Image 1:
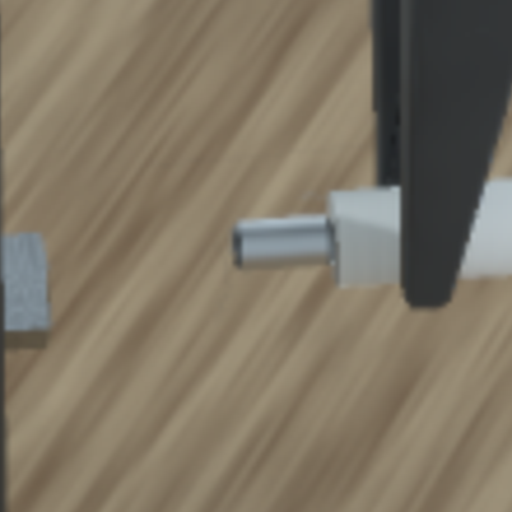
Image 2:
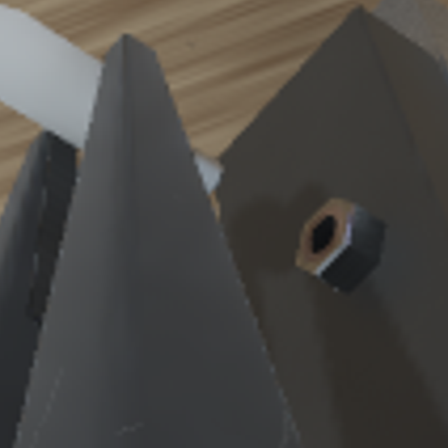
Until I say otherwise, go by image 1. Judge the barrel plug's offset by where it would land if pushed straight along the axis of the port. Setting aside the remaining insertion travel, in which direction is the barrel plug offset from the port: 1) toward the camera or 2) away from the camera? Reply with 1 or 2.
1

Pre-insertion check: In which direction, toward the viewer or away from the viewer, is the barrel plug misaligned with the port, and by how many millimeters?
Toward the viewer, 2.8 mm

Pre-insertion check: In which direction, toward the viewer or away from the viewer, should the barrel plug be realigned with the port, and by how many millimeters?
Away from the viewer, 2.8 mm

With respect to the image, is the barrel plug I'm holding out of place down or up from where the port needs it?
up
